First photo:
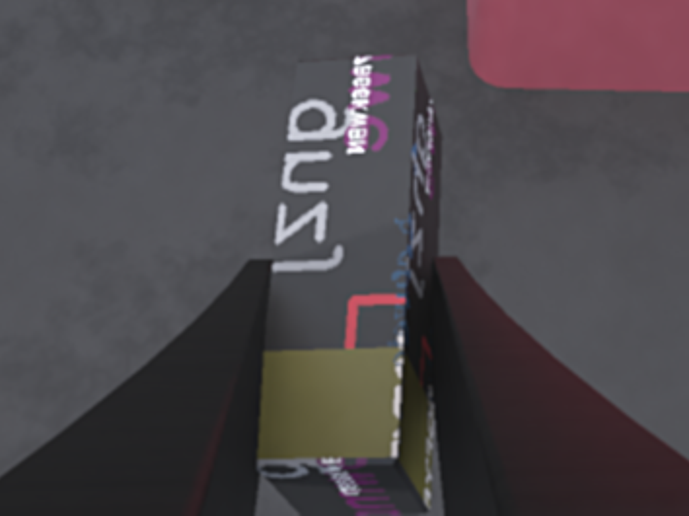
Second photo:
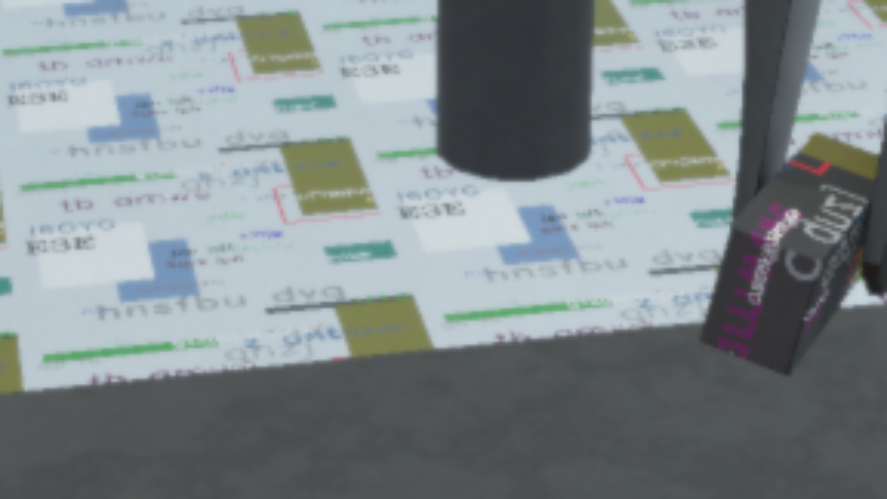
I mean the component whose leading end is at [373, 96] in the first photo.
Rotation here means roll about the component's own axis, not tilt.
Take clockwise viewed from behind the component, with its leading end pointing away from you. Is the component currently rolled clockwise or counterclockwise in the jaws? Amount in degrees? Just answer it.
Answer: counterclockwise, 12°

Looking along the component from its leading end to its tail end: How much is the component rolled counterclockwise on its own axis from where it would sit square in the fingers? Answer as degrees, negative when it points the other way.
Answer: -12

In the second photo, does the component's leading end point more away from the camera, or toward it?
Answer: toward
